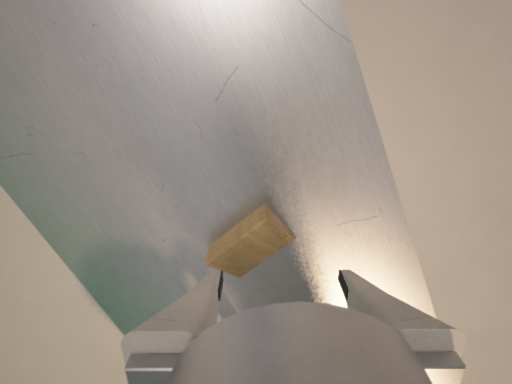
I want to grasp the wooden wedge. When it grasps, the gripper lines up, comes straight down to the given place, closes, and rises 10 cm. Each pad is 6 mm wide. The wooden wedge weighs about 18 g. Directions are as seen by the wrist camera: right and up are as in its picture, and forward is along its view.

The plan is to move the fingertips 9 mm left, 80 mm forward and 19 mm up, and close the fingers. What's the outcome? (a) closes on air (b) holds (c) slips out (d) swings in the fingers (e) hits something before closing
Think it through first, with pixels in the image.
Open fingertips: (222, 219) and (296, 218)
Their height above the table: 8 mm
Way in: clear.
The fingers overlap it by 16 mm from their tips.
They meet a corner or a slope.
That's too steep for friction to hold.
Answer: c

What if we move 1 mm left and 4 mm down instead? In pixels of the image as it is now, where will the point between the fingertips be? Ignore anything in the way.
(279, 283)

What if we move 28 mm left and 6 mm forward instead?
(222, 271)

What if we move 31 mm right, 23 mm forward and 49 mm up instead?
(333, 173)

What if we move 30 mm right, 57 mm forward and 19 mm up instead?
(319, 222)

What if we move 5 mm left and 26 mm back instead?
(273, 293)

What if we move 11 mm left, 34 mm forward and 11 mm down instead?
(257, 277)

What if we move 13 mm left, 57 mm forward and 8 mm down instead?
(253, 263)
